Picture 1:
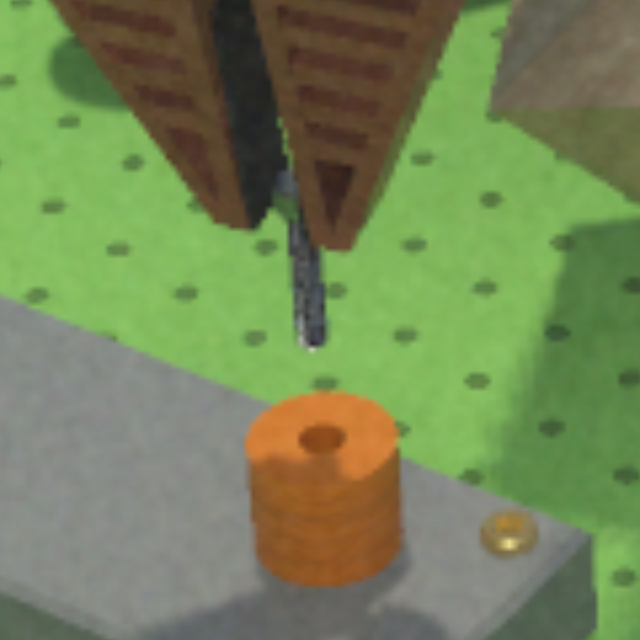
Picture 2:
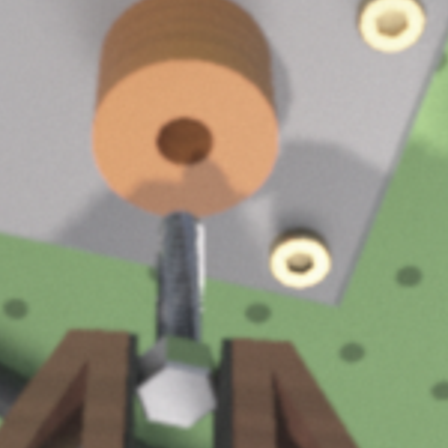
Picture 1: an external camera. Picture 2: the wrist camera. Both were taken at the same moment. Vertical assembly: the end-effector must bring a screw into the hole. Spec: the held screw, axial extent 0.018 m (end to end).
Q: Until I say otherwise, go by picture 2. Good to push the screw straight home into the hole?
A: Yes. It's lined up and straight, so slide it straight in.
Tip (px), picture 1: [312, 340]
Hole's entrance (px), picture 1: [321, 439]
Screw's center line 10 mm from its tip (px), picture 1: [305, 249]
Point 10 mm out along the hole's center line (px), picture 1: [315, 350]
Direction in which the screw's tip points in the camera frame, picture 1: [0.03, 0.89, 0.46]
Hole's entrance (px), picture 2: [184, 141]
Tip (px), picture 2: [180, 226]
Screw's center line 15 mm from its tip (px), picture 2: [177, 369]
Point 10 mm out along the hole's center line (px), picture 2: [184, 219]
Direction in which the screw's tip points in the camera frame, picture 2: [0.04, -0.53, 0.84]
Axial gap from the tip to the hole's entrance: 11.0 mm
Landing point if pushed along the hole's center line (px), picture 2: [180, 141]
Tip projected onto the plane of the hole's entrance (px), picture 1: [319, 438]
